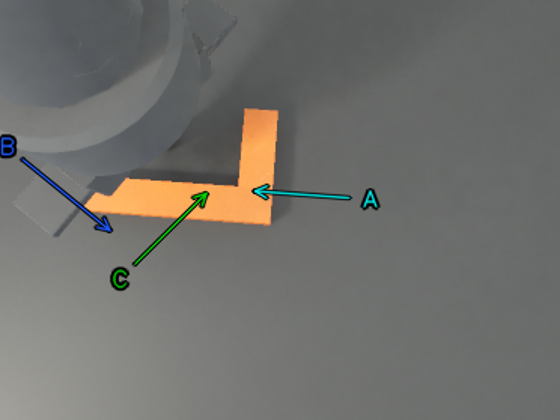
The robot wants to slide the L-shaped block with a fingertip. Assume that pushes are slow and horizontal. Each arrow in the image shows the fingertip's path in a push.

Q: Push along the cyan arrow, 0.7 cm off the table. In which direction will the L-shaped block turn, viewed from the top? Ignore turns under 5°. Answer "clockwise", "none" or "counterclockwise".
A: none
